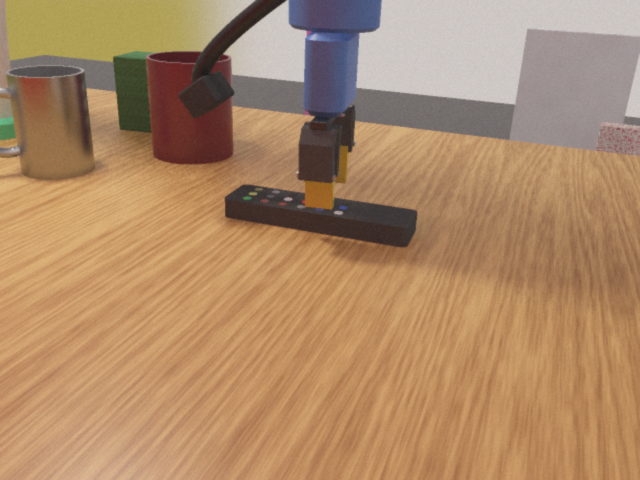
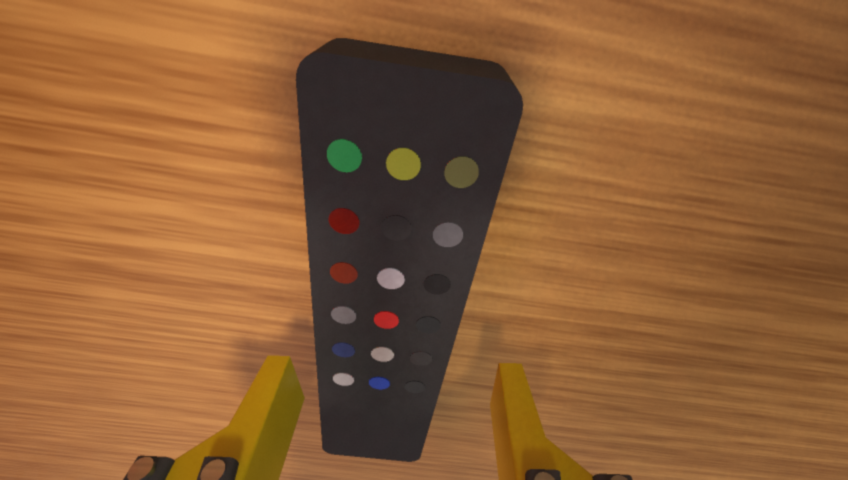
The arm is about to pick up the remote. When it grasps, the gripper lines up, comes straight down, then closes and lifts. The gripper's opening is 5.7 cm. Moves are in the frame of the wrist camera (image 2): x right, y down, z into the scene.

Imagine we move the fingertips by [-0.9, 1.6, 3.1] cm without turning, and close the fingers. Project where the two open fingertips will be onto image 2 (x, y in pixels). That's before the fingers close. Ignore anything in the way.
[301, 389] and [452, 394]

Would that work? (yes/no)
yes

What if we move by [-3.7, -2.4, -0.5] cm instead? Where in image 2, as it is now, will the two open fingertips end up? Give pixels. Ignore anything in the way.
[159, 300] and [362, 305]

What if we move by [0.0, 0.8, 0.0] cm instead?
[298, 404] and [493, 411]

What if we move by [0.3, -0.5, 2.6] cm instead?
[331, 338] and [488, 343]

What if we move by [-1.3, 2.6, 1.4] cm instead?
[273, 441] and [446, 447]
